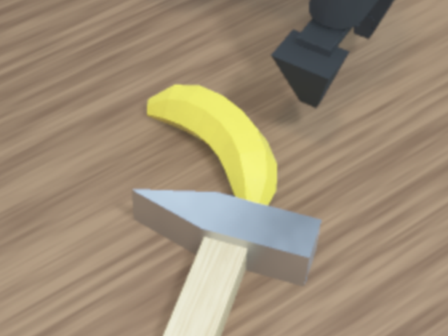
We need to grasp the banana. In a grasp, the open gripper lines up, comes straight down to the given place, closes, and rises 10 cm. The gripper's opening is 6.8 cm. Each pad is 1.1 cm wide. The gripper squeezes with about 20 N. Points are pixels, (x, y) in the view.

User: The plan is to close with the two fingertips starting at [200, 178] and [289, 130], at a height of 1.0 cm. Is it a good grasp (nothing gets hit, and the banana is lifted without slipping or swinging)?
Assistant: Yes
